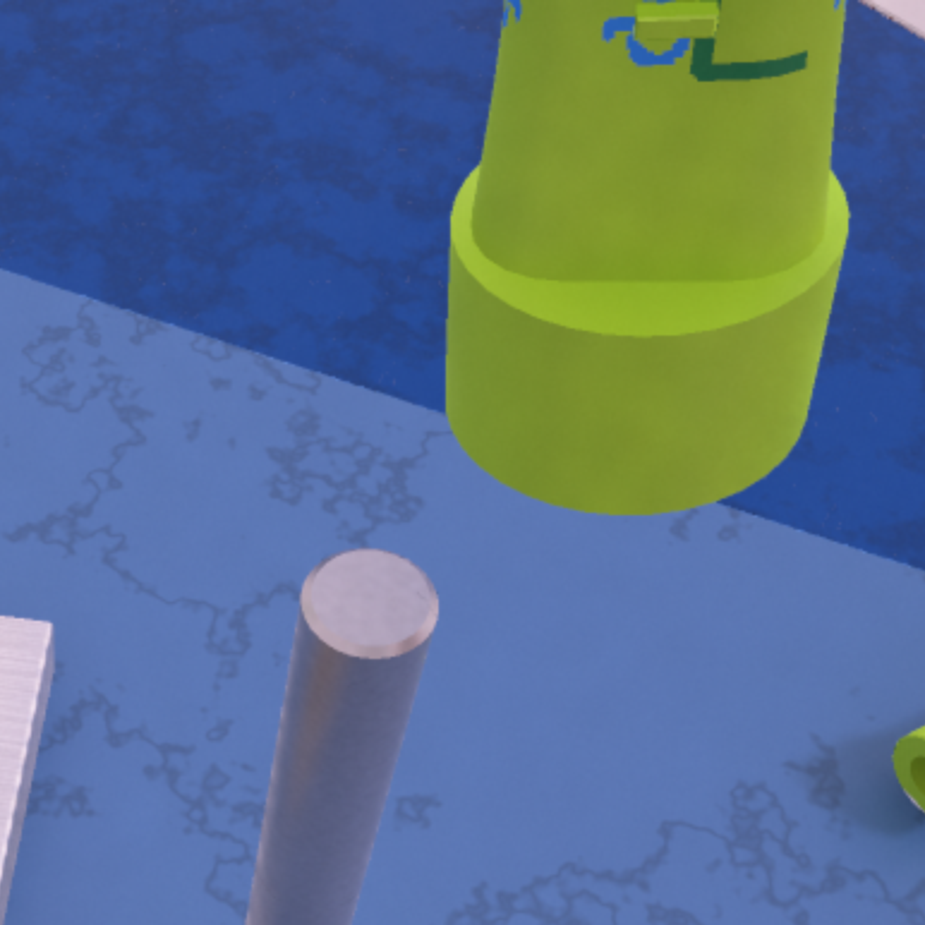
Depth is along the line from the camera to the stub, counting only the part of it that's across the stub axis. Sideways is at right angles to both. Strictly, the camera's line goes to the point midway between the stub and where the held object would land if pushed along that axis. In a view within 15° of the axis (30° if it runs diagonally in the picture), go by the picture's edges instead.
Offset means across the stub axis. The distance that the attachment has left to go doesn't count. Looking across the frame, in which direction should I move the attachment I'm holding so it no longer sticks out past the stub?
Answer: To the left.

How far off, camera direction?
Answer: 2.8 mm too close to the camera.

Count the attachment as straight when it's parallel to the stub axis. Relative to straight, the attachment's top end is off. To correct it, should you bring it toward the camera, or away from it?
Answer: toward

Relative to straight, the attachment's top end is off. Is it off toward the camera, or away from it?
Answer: away

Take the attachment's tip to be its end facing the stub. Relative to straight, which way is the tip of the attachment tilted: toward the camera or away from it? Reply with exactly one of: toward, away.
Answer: toward

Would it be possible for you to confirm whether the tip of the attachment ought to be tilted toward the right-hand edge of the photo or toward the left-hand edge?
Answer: It ought to be tilted toward the left-hand edge.

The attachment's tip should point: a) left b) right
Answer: a

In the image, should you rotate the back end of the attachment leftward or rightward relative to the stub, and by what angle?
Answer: Rightward, 9°
